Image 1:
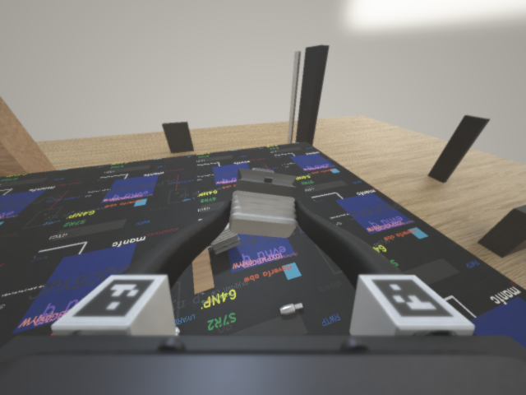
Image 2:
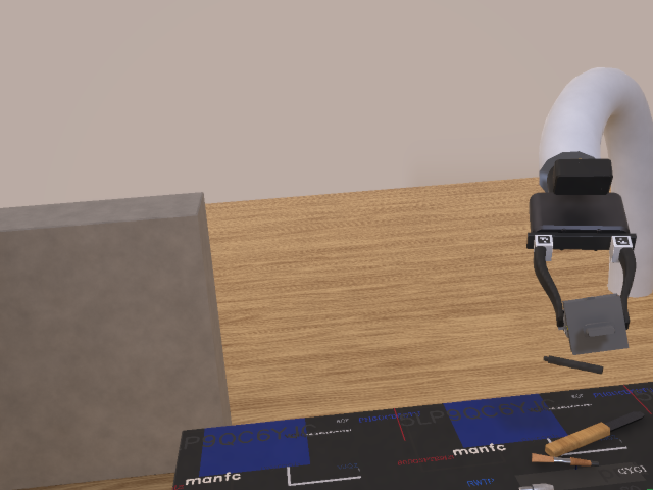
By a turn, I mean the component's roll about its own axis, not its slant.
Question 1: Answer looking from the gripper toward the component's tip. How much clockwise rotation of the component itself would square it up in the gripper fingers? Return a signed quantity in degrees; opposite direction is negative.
-11

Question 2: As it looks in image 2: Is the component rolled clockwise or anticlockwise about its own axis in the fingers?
anticlockwise

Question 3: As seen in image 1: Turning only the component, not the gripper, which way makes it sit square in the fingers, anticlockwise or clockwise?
anticlockwise

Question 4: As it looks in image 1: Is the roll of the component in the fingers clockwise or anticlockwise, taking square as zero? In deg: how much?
11 degrees clockwise
